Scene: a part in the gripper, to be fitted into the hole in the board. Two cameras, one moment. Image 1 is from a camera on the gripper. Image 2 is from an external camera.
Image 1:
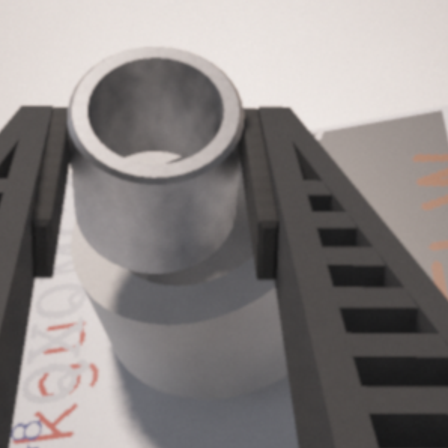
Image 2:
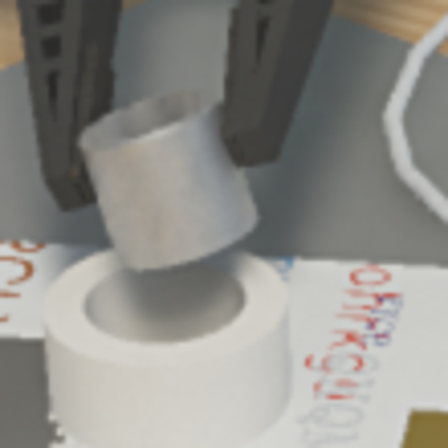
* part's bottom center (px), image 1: (155,202)
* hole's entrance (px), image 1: (194,215)
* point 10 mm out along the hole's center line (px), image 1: (173,161)
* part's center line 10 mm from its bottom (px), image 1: (155,153)
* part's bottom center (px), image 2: (188,238)
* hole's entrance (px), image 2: (164,301)
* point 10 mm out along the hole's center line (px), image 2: (160,238)
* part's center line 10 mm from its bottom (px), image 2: (165,172)
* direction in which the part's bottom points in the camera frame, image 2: [0.30, 0.89, 0.34]
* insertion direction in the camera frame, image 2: [0.04, 0.84, 0.54]
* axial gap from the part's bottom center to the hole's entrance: 8 mm
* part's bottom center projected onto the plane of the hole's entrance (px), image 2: (191,287)
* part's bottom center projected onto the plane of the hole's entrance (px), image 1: (172,243)
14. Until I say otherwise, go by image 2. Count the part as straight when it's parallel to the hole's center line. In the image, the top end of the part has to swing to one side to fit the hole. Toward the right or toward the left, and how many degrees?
Toward the right, 14°
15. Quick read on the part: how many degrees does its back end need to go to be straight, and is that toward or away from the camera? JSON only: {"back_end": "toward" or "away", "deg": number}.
{"back_end": "toward", "deg": 12}
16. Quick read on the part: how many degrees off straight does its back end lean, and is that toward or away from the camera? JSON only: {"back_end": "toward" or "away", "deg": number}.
{"back_end": "away", "deg": 12}
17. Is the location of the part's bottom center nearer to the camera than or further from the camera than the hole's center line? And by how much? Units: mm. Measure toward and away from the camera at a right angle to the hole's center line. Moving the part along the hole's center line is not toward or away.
3 mm further
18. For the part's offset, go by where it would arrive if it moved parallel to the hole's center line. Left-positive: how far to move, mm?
4 mm
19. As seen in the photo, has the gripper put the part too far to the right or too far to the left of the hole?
It has put it too far to the right.
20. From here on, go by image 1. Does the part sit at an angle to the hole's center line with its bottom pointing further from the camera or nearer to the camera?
further
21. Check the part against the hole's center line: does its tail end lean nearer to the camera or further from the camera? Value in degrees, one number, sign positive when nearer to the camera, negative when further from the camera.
+13
